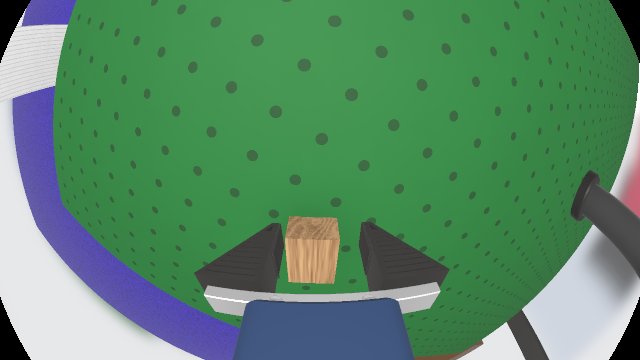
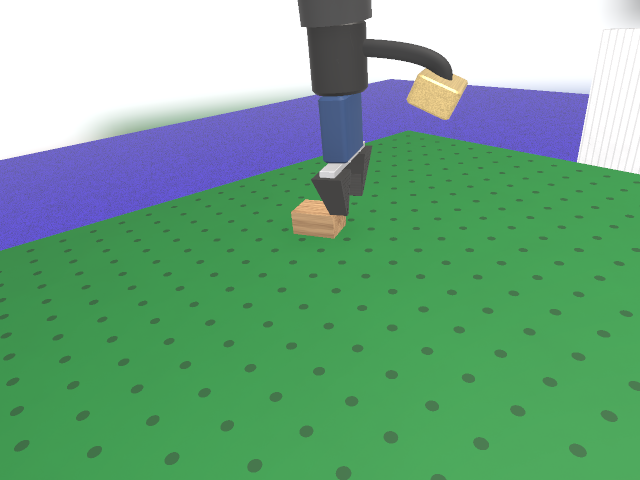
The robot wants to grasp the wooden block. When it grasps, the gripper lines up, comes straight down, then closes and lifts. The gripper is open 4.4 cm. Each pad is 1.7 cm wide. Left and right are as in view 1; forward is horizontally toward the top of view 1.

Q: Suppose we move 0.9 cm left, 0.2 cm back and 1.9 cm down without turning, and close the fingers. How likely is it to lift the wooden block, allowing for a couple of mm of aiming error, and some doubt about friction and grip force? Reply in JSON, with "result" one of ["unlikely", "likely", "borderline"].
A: {"result": "unlikely"}

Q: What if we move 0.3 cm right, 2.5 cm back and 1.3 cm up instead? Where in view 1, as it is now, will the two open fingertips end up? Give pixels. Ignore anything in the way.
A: [290, 280] and [363, 278]

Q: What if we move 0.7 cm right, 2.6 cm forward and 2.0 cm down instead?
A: [294, 178] and [369, 177]
